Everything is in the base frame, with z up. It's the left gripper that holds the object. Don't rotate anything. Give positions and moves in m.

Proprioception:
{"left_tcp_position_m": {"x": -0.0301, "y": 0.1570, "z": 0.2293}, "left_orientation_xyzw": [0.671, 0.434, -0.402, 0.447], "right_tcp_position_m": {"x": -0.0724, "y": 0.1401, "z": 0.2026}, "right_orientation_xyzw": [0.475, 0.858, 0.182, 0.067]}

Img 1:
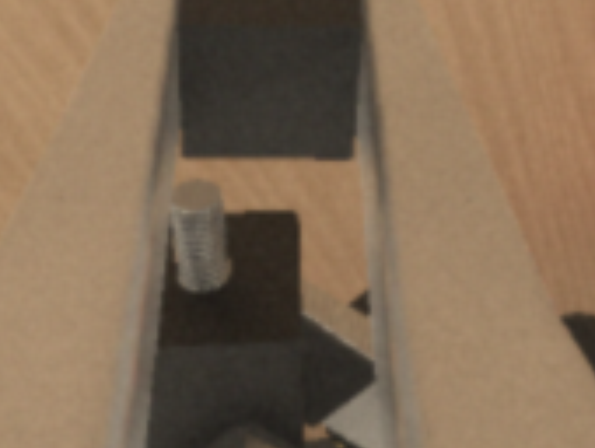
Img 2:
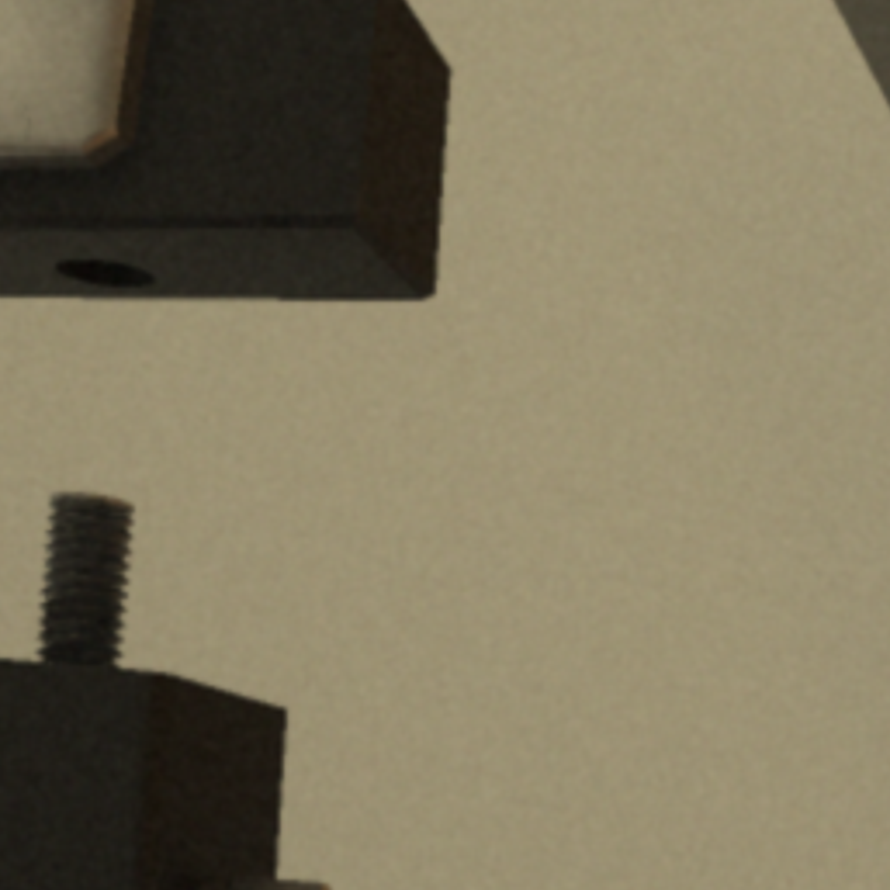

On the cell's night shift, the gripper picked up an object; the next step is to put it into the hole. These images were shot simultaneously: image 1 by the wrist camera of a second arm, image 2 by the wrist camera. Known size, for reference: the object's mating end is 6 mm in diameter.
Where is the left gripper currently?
{"x": -0.0301, "y": 0.1570, "z": 0.2293}
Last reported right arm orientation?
[0.475, 0.858, 0.182, 0.067]
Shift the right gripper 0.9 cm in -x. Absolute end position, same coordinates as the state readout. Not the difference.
{"x": -0.0814, "y": 0.1401, "z": 0.2026}
